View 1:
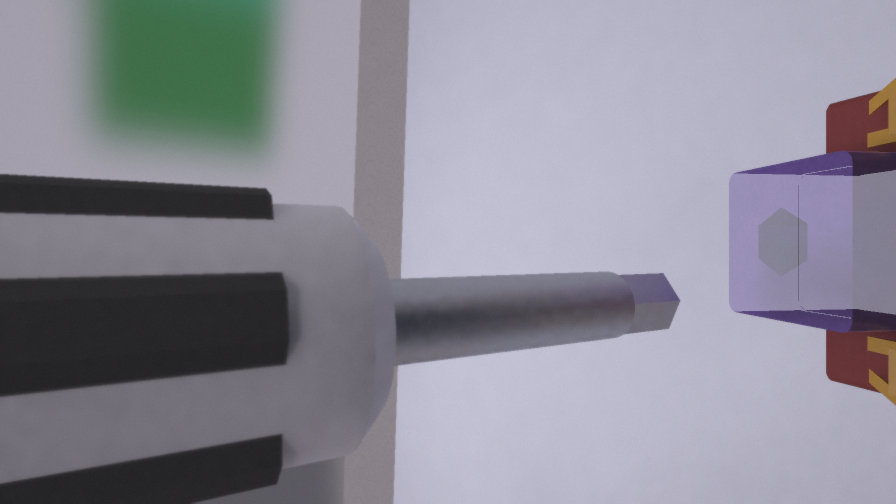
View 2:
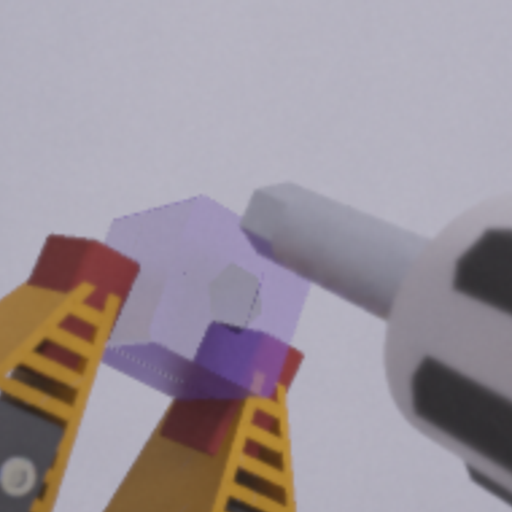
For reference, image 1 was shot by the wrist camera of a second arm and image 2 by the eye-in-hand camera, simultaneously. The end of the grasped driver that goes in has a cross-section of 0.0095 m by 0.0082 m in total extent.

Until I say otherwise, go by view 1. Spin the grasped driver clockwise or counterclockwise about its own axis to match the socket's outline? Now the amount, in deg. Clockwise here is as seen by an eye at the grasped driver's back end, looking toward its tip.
23° counterclockwise
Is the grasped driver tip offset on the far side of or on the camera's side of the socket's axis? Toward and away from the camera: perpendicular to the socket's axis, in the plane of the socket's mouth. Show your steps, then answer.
View 1: tip at (655, 300), socket at (781, 242)
View 2: tip at (270, 216), socket at (235, 298)
Let g be the gap along the axis, d the offset away from view 1's camera, and s the offset downward in view 1
s ≈ 8.6 mm
In view 1 it looks 15.8 mm out along the axis: 0.74 g + 0.67 d - 0.05 s = 15.8
In view 2 it looks -9.5 mm across the axis (down is positive): -0.89 d - 0.46 s = -9.5
Solving: g = 16.3 mm, d = 6.2 mm
=> far side
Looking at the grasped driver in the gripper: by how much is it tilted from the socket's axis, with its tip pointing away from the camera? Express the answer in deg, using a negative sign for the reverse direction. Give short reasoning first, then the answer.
If it were straight, the grasped driver would be seen about 60° from end-on
It's seen about 39° from end-on
Its back end leans 60 - 39 = 21° towards the camera, so its tip points away from the camera
=> 21
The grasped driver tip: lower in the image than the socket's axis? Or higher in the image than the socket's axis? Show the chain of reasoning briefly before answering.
Tip at (655, 300), socket at (781, 242)
Gap along the axis ≈ 16.2 mm
Pushed straight in, it lands at (751, 299)
Its miss has a component of 57.0 px down in the image
Scale that way ≈ 6.63 px/mm
Offset = 57.0 / 6.63 = 8.6 mm
=> lower
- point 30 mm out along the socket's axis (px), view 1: (584, 241)
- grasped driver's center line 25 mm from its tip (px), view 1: (523, 311)
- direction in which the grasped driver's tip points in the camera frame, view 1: [0.88, 0.00, 0.48]
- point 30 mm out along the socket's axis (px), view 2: (378, 278)
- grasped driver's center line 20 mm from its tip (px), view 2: (348, 253)
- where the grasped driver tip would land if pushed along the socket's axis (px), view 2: (200, 233)
